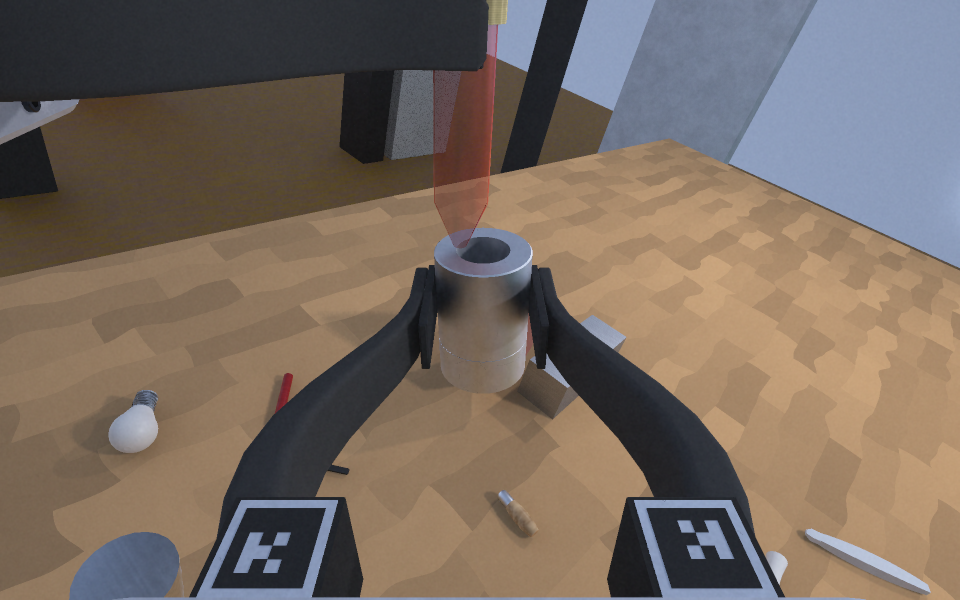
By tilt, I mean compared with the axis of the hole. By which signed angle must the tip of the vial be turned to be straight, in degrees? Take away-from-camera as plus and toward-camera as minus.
+2°
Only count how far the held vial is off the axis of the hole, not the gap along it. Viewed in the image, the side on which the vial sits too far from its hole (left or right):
Left
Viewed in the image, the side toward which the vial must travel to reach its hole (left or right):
Right
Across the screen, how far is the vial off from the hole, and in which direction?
7 mm to the left
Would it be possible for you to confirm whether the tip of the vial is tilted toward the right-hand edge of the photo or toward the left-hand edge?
It is tilted toward the left-hand edge.
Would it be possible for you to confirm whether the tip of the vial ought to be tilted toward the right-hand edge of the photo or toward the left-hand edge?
It ought to be tilted toward the right-hand edge.
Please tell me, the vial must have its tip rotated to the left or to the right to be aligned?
To the right.
